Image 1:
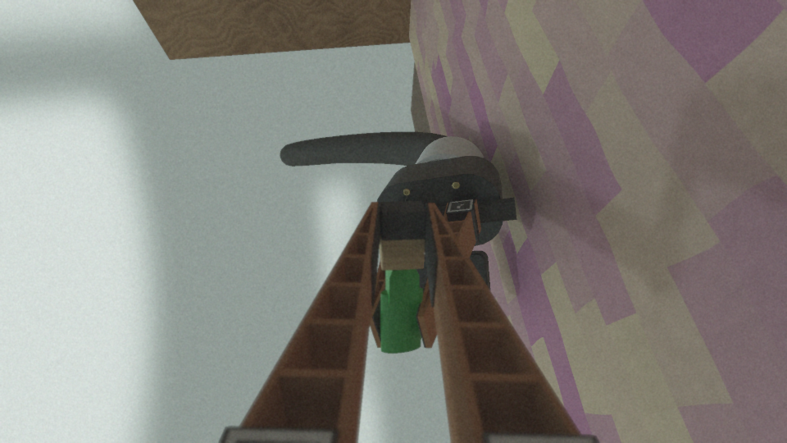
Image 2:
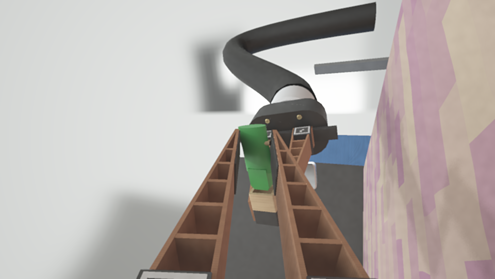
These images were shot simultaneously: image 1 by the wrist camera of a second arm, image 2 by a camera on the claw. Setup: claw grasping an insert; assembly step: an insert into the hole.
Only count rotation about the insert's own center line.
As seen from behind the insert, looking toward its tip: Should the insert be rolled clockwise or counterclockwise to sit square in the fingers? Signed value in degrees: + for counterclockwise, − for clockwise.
28

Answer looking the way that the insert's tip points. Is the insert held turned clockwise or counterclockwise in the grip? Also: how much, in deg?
28 degrees clockwise
